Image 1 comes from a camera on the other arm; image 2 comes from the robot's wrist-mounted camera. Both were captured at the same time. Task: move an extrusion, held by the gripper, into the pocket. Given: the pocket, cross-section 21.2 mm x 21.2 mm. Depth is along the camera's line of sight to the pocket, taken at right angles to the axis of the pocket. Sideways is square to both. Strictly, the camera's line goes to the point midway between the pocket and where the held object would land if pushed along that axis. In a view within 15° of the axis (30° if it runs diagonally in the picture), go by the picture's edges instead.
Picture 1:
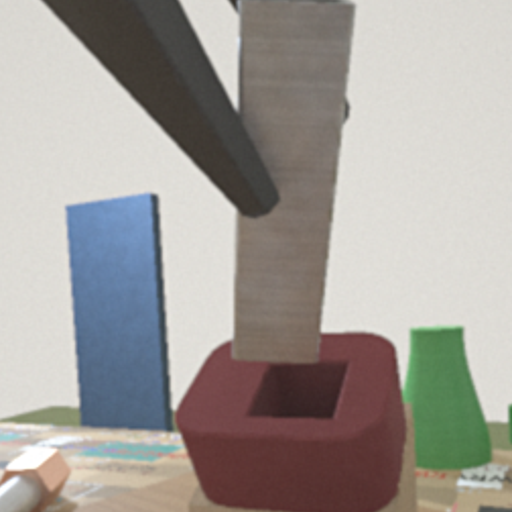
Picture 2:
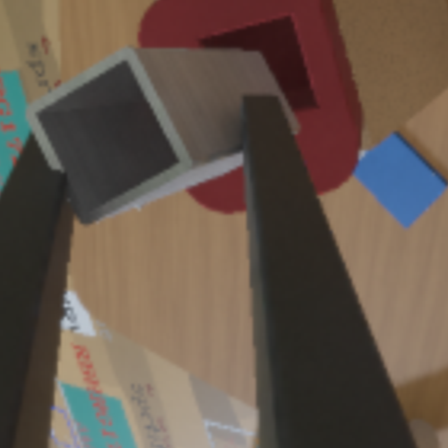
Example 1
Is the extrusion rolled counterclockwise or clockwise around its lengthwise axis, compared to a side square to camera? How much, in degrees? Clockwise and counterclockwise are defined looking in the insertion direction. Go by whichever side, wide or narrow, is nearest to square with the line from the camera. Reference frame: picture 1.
counterclockwise, 1.9°
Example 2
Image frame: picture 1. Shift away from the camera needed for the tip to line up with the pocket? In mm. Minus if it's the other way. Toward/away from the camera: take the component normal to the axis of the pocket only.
-5.4
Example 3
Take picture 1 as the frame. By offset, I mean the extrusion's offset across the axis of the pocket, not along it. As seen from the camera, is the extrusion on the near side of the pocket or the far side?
far
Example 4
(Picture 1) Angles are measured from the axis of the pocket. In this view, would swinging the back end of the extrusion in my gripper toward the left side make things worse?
No
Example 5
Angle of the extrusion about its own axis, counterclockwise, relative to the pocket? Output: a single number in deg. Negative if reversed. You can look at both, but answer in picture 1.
15.5
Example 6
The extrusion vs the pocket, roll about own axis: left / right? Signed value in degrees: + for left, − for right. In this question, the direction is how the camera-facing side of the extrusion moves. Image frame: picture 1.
-15.5
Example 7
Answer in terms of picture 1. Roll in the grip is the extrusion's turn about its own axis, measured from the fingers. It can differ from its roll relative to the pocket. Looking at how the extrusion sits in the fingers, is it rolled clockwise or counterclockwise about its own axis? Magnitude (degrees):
counterclockwise, 29.2°
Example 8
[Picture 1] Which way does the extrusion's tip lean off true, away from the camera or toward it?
Away
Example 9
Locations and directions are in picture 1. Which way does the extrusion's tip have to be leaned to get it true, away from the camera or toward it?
Toward
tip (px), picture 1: (275, 338)
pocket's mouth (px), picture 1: (299, 387)
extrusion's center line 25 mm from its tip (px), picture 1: (280, 245)
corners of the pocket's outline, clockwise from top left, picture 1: (271, 362), (348, 361), (333, 416), (247, 415)
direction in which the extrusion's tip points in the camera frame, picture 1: [-0.03, 0.85, 0.53]
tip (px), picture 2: (240, 111)
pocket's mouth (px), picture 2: (258, 72)
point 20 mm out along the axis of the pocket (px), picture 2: (246, 96)
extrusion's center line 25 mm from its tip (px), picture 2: (205, 118)
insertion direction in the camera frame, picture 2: [0.19, -0.22, 0.96]
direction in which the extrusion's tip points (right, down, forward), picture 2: [0.31, 0.01, 0.95]
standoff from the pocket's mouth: 12.4 mm
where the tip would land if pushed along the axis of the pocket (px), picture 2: (248, 96)
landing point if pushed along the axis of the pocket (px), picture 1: (285, 378)
